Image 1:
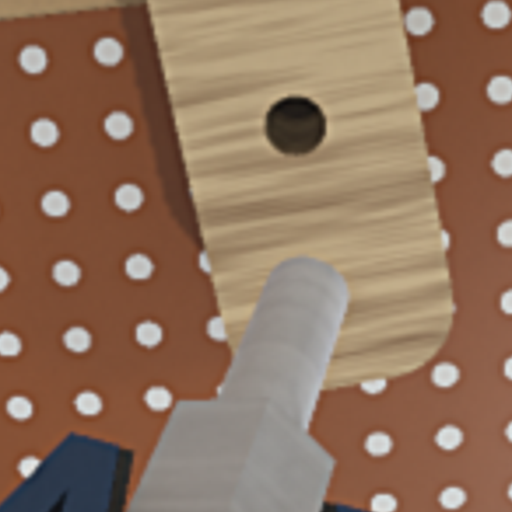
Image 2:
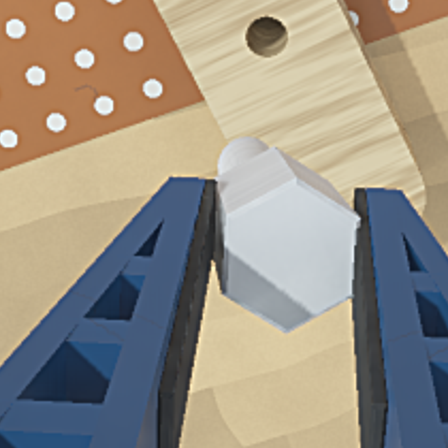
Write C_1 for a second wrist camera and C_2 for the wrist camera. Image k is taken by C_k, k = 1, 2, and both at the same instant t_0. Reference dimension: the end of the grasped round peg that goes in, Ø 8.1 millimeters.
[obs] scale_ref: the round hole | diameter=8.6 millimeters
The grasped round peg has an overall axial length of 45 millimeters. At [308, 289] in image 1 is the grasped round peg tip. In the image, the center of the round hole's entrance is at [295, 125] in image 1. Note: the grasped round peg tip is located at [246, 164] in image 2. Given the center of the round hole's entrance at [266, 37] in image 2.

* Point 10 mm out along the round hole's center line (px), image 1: [294, 146]
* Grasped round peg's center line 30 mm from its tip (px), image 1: [235, 483]
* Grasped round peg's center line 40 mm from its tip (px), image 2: [285, 243]
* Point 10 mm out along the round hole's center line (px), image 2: [265, 51]
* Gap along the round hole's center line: 60.7 mm
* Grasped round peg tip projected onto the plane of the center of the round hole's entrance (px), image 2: [257, 40]
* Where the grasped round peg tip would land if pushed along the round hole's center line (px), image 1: [310, 123]
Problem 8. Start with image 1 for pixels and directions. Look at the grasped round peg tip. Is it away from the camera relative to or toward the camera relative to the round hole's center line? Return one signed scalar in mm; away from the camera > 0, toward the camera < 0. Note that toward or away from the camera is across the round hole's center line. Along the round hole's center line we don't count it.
-0.4
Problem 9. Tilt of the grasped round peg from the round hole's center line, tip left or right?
Right
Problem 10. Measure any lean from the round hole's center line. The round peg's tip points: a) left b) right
b
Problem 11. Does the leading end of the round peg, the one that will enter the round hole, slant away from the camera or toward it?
toward
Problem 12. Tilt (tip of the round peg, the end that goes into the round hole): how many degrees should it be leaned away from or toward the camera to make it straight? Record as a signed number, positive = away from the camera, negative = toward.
10°
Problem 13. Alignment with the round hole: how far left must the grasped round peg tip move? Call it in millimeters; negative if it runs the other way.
2.0
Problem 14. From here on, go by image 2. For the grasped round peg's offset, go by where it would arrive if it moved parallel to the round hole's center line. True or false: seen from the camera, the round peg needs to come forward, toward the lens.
True
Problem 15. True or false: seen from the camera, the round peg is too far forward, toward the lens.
False
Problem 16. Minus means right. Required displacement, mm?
-1.8 mm
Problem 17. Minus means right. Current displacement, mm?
1.8 mm
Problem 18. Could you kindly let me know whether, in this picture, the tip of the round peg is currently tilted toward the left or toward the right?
The tip is tilted toward the left.
